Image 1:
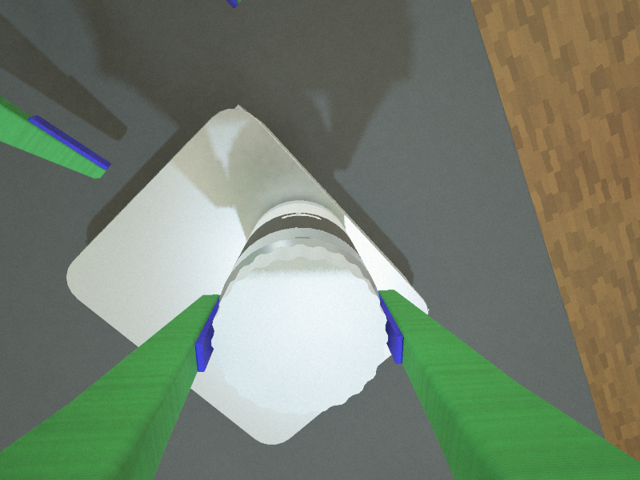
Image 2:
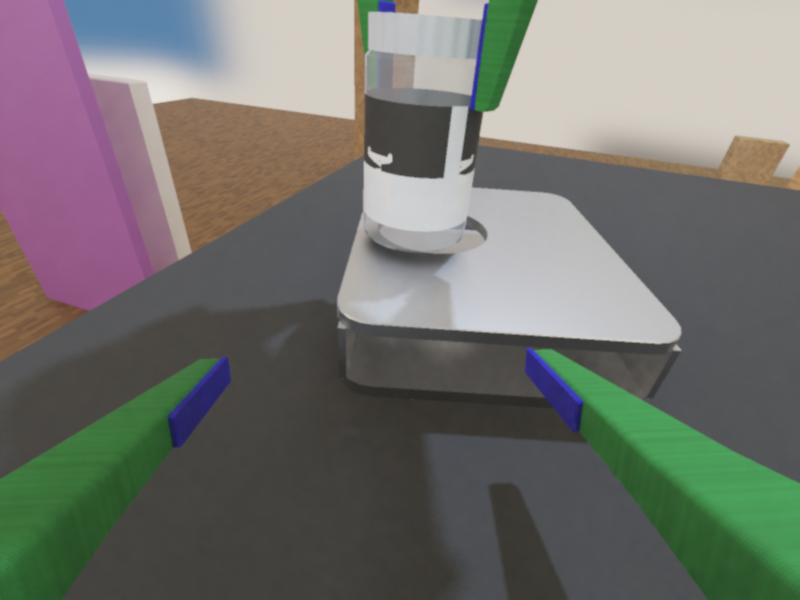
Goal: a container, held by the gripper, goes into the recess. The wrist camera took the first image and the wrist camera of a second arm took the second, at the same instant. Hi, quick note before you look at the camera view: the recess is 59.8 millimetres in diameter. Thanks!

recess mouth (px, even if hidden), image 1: (300, 275)
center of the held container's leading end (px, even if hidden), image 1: (299, 248)
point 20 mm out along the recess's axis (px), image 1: (301, 290)
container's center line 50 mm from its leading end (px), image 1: (300, 284)
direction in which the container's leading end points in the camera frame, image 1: [-0.06, -0.26, 0.96]
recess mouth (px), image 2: (432, 227)
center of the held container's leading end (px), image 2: (413, 231)
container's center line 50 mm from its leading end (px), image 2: (422, 128)
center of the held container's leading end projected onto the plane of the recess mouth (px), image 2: (412, 236)
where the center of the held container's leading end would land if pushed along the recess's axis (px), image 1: (299, 246)
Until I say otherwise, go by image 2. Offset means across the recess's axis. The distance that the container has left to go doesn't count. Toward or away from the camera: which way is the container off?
Toward the camera
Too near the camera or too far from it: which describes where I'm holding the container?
Too near the camera.
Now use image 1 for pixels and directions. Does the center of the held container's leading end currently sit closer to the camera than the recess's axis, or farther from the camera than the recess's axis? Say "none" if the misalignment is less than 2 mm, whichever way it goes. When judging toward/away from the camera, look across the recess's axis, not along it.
closer
